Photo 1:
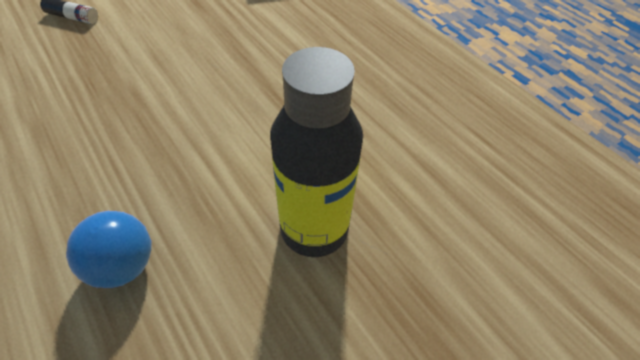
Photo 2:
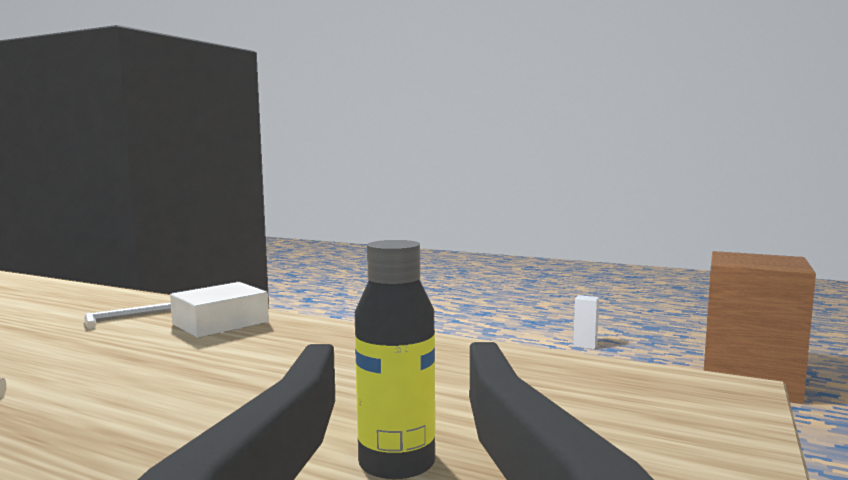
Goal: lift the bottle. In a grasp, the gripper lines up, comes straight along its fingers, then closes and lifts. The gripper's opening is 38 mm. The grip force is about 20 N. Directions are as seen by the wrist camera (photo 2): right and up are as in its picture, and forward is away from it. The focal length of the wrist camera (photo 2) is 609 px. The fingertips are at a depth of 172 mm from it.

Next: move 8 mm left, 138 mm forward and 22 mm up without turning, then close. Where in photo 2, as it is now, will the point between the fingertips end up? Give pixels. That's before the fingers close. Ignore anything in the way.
(395, 270)

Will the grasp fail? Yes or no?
Yes

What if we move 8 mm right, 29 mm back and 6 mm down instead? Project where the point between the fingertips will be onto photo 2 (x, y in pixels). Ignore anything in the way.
(433, 427)

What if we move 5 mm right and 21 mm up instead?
(418, 299)
